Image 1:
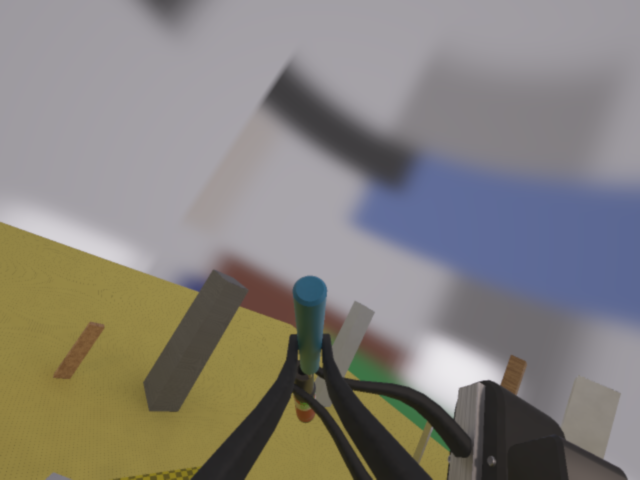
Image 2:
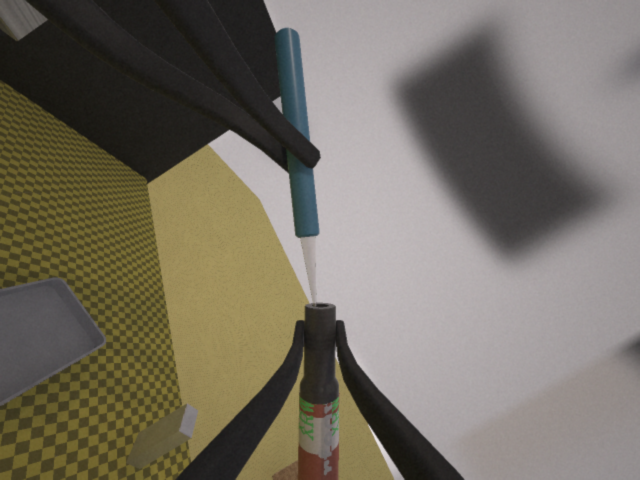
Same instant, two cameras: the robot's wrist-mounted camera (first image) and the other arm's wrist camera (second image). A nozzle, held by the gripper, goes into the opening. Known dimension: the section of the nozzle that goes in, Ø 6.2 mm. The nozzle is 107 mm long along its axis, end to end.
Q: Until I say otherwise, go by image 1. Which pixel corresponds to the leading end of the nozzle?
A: (309, 377)
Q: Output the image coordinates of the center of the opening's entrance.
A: (302, 369)
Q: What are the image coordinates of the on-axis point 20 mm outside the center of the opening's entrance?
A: (301, 355)
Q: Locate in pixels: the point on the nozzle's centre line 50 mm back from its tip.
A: (309, 351)
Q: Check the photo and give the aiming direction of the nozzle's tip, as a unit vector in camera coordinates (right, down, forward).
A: [-0.03, 0.65, 0.76]
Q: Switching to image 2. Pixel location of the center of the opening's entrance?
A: (320, 305)
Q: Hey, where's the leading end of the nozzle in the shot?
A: (314, 306)
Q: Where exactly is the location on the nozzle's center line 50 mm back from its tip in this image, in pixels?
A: (302, 181)
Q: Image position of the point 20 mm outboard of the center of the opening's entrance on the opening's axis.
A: (321, 258)
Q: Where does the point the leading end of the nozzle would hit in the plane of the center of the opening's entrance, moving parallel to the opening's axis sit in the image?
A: (314, 308)
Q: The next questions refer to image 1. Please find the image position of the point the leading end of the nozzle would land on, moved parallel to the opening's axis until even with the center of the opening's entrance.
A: (309, 377)
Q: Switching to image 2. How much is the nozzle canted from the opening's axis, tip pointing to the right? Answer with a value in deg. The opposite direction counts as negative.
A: 7
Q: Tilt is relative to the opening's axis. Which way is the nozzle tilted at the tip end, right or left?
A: Right
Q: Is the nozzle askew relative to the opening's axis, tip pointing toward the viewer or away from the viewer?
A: Away
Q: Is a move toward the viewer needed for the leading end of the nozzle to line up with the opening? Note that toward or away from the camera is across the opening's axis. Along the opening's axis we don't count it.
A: No
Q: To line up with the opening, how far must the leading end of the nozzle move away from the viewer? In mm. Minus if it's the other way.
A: 6
